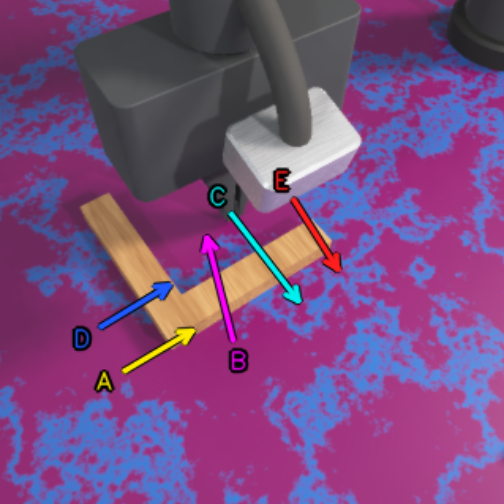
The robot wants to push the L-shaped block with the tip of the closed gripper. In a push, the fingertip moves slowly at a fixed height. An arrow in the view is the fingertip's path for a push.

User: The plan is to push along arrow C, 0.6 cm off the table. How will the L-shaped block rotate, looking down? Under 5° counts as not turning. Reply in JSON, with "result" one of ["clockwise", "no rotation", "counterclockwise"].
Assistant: {"result": "clockwise"}

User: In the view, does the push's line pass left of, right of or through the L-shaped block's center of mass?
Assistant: Right of it

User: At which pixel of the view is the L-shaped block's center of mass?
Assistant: (193, 268)

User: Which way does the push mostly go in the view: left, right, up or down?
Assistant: down

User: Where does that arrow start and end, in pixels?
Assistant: From (231, 213) to (298, 300)
